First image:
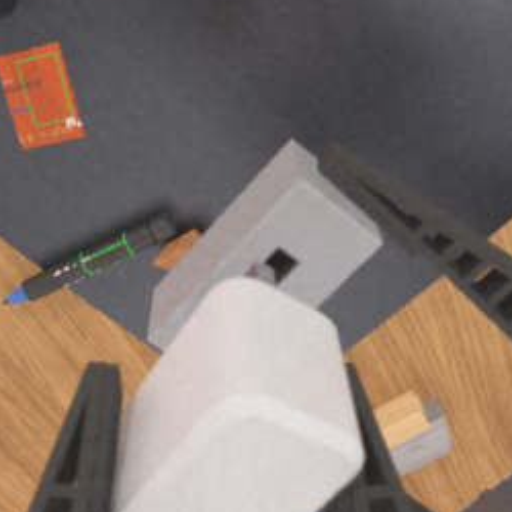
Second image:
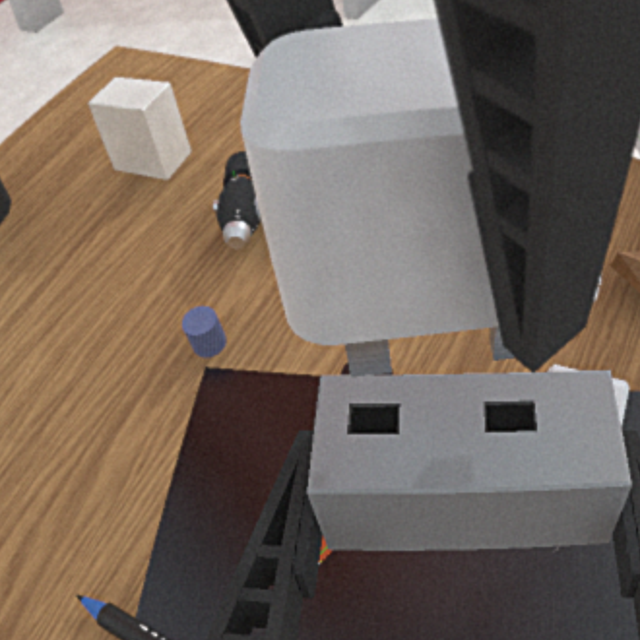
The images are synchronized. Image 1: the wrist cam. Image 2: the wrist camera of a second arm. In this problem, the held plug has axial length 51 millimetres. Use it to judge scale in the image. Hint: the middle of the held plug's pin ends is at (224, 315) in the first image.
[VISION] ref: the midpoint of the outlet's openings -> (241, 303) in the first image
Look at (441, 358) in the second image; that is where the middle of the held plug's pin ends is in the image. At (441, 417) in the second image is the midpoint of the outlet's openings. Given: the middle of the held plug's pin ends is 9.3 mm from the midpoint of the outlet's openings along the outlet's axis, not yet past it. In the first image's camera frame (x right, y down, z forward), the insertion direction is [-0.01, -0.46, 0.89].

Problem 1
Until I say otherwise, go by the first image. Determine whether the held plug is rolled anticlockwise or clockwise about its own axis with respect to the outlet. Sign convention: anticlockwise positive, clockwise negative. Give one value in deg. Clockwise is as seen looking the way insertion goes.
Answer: 7
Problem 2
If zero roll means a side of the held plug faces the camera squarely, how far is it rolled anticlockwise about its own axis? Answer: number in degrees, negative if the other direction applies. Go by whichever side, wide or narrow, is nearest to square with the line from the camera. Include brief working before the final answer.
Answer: Across its tip, its midline runs from (215, 311) to (233, 320)
Square to the camera, that would run from (214, 316) to (234, 315)
So it's rolled about 33° clockwise
So: -33
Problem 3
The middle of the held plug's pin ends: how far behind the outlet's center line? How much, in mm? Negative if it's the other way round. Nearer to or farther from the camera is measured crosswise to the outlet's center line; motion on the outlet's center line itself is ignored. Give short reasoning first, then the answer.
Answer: The first image: tip at (224, 315), outlet at (241, 303)
The second image: tip at (441, 358), outlet at (441, 417)
Let g be the gap along the axis, d the offset away from the first image's camera, and s the offset to the right in the first image
s ≈ -3.5 mm
In the first image it looks 2.3 mm out along the axis: 0.55 g + 0.84 d + 0.02 s = 2.3
In the second image it looks 9.2 mm out along the axis: 0.56 g - 0.53 d - 0.64 s = 9.2
Solving: g = 9.3 mm, d = -3.3 mm
So: -3.3
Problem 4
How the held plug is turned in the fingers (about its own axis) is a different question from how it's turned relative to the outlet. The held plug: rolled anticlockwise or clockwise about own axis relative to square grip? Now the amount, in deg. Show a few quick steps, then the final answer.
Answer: Across its tip, its midline runs from (215, 311) to (233, 320)
Square in the fingers, that would run from (214, 315) to (234, 315)
So it's rolled about 32° clockwise
So: Clockwise, 32°
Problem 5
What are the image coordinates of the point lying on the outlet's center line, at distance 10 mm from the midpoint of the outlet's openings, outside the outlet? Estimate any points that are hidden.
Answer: (242, 331)
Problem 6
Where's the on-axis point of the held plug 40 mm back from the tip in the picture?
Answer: (227, 461)
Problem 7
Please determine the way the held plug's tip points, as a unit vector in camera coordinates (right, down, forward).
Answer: [-0.01, -0.46, 0.89]
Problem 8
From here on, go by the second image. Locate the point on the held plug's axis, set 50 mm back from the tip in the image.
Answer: (432, 67)
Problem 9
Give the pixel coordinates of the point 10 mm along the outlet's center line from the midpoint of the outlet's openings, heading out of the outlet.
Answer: (440, 380)
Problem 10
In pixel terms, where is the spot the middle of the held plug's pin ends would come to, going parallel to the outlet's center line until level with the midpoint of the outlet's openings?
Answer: (442, 393)
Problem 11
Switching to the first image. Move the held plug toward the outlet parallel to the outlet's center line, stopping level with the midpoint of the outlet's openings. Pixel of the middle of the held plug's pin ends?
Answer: (224, 290)
